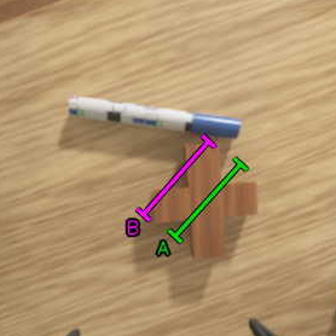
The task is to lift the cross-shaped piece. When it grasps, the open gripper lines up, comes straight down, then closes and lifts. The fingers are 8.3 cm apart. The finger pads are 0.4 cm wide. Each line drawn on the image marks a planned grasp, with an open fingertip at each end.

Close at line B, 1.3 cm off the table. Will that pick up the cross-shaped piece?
No.
